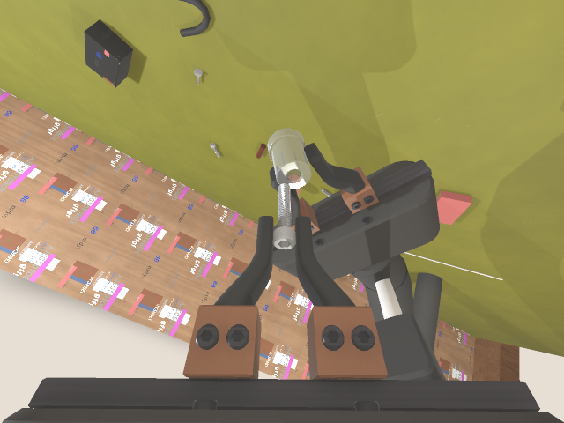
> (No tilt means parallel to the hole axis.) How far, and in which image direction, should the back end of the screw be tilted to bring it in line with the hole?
8° to the right
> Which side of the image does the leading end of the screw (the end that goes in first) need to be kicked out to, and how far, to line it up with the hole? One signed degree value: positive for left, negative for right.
8°
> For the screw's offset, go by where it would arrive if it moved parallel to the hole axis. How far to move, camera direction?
4.9 mm toward the camera.
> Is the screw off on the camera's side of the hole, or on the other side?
the other side
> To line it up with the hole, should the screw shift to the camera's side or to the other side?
the camera's side
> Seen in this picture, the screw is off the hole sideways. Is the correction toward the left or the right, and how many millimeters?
Toward the right, 5.9 mm
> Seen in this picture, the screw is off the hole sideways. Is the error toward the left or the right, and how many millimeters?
Toward the left, 5.9 mm
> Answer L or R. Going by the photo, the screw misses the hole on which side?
L
